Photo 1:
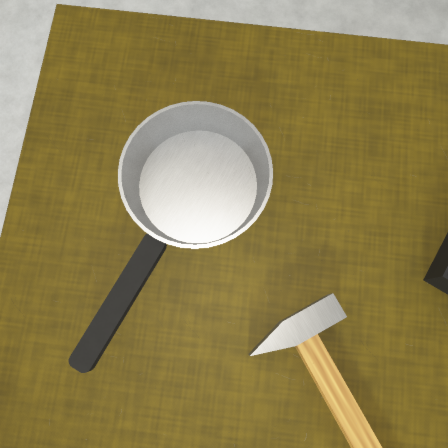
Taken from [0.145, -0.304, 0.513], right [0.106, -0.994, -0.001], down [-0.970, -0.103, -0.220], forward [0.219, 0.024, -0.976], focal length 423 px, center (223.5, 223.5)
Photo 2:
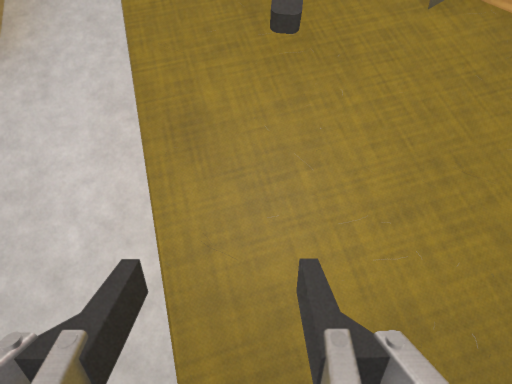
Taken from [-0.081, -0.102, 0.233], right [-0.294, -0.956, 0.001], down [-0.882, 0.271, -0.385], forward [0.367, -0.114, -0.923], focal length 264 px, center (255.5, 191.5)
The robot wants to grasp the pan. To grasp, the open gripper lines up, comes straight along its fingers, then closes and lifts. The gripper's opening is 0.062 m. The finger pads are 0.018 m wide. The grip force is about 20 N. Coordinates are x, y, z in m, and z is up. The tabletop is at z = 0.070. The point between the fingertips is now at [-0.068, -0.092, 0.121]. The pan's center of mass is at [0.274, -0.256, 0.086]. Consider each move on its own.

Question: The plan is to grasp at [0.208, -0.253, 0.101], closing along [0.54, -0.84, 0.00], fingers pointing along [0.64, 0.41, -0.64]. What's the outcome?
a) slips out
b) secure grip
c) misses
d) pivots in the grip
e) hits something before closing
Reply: e

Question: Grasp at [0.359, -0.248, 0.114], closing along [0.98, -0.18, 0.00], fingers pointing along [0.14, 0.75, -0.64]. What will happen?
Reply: It swings in the fingers, since they grip too far from its center of mass.

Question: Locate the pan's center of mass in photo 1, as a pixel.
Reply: [192, 189]
